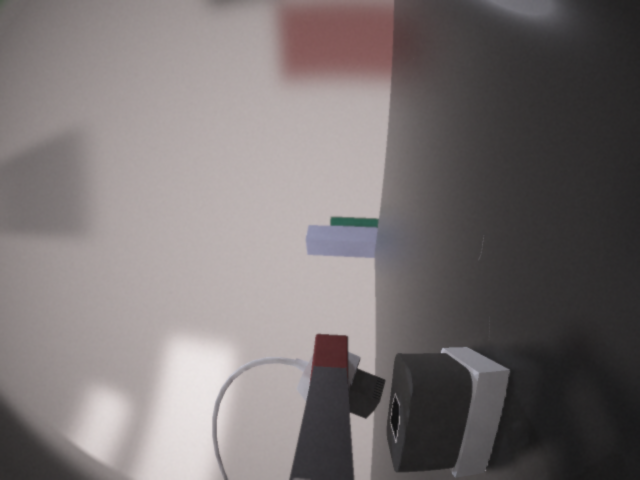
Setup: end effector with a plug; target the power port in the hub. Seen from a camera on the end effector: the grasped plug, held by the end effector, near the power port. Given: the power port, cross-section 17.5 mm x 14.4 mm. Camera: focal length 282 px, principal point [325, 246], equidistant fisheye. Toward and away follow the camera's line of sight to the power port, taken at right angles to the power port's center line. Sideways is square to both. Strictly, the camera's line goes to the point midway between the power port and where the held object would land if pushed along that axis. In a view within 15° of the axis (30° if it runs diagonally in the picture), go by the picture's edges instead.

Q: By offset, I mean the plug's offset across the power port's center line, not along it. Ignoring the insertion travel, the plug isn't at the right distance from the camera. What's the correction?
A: Bring it closer to the camera.

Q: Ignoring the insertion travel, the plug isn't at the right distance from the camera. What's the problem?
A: It's too far from the camera.

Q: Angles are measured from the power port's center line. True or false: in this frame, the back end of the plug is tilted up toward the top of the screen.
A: True

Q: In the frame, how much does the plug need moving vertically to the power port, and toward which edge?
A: 8.1 mm, toward the bottom edge

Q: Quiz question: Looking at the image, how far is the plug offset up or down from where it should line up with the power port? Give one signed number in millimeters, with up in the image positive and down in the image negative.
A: +8.1 mm
